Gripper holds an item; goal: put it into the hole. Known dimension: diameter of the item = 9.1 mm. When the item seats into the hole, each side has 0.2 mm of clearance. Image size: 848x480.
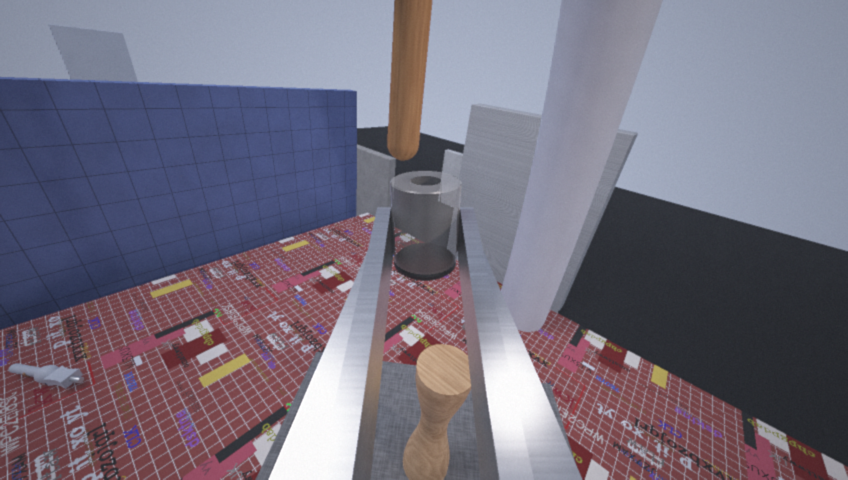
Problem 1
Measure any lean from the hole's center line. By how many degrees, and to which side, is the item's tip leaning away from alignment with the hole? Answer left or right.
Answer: 6 degrees, left

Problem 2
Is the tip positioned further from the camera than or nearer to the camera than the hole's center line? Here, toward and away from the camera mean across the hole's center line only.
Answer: Further

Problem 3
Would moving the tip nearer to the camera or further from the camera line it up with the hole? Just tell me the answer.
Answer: Nearer

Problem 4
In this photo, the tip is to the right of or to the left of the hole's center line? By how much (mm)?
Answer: 7 mm left

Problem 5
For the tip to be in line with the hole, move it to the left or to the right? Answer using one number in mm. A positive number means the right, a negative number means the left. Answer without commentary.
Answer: 7

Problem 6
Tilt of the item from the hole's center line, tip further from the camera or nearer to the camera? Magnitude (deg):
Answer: 1 degree nearer
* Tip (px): (401, 159)
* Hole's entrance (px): (425, 180)
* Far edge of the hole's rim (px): (425, 175)
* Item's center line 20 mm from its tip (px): (407, 84)
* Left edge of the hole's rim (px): (410, 180)
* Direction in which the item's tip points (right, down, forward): [-0.11, 0.88, 0.46]
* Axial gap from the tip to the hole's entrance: 6 mm
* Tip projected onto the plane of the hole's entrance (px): (402, 178)
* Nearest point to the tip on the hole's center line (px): (426, 161)
